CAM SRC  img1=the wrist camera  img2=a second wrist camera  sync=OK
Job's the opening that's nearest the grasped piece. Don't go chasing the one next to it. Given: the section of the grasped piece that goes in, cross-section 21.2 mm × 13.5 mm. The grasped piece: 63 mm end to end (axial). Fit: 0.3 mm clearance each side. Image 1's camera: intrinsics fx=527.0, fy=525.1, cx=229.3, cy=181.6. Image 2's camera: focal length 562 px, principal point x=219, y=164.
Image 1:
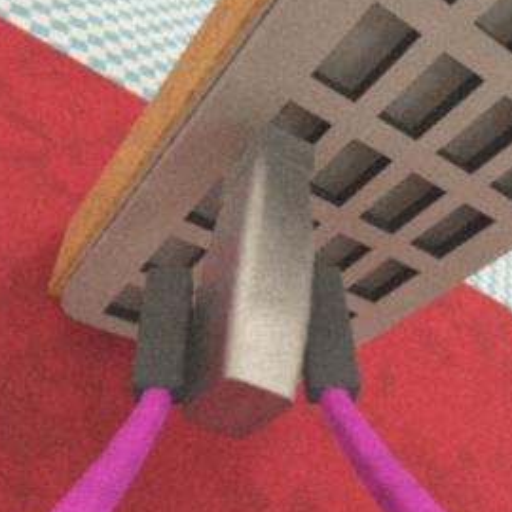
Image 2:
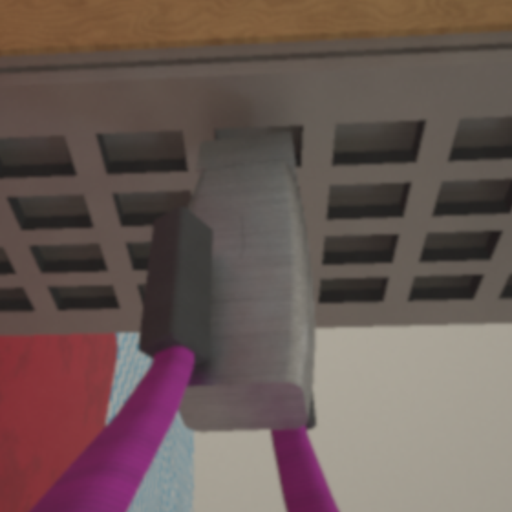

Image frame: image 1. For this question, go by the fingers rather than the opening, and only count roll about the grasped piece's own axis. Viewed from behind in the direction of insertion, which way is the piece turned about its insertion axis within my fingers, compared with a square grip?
Clockwise

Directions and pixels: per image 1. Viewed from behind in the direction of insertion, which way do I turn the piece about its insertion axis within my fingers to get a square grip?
Anticlockwise

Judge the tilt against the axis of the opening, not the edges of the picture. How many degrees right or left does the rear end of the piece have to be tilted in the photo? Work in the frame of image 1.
7° right.

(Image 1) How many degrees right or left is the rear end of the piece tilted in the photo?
7° left.

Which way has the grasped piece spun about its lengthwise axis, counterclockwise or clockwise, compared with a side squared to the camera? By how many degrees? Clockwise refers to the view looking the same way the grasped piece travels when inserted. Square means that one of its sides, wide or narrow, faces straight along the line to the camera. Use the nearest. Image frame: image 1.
clockwise, 23°
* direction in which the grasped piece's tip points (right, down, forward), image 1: [0.14, -0.65, 0.75]
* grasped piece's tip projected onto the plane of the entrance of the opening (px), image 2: x=248, y=137

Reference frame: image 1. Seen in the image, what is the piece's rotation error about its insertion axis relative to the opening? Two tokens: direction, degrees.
anticlockwise 7

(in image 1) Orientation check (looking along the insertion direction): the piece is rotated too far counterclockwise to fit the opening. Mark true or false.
True

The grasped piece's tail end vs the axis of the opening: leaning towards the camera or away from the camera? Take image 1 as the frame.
towards

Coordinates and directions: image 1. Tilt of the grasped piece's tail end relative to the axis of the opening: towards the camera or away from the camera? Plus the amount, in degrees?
towards, 2°
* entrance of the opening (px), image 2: x=259, y=148
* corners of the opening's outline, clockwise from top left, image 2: x=214, y=128, x=303, y=125, x=301, y=167, x=217, y=170
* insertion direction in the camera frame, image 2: [0.01, -0.68, 0.74]
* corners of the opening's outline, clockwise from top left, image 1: x=289, y=99, x=333, y=125, x=281, y=178, x=238, y=156

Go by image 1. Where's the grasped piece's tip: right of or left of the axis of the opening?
left
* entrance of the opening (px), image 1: x=284, y=141
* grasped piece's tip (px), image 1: x=268, y=161
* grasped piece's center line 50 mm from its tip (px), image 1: x=244, y=337
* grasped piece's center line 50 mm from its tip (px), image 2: x=243, y=333
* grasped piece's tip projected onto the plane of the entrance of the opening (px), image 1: x=266, y=141
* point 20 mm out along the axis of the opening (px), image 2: x=262, y=206
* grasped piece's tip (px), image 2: x=249, y=158

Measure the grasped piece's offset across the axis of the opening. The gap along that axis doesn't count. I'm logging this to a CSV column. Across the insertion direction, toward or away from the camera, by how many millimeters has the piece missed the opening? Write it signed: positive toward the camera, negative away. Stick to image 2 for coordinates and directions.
4.0

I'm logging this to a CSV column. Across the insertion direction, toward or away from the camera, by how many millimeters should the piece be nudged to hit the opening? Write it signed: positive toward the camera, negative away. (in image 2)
-4.0

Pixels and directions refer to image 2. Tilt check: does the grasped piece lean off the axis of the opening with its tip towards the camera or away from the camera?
away

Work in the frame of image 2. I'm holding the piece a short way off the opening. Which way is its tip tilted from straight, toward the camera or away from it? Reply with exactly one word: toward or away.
away

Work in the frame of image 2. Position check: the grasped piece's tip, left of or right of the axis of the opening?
left

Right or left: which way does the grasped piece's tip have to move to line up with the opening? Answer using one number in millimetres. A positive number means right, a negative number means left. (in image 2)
2.4
